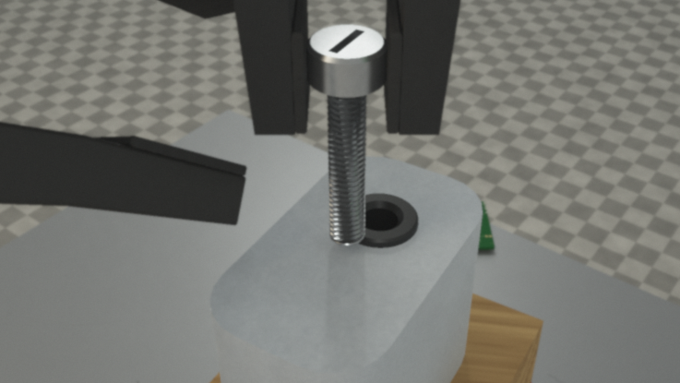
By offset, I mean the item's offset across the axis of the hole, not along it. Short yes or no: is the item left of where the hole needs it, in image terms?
Yes

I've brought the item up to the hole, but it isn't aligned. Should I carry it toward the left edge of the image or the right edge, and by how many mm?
The right edge, 5.4 mm

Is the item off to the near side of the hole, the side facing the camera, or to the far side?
near

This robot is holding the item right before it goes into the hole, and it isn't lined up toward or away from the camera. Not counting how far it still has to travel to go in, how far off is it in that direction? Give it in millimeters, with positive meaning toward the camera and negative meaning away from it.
+5.4 mm

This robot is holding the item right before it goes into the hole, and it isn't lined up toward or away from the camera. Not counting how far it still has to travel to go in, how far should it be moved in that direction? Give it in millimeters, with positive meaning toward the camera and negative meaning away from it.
-5.4 mm
